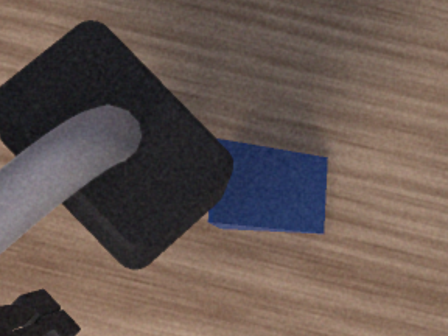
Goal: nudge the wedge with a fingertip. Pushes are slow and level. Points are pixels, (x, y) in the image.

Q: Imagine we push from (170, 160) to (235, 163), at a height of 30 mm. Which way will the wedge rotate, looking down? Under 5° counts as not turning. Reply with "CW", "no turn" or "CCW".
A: CW
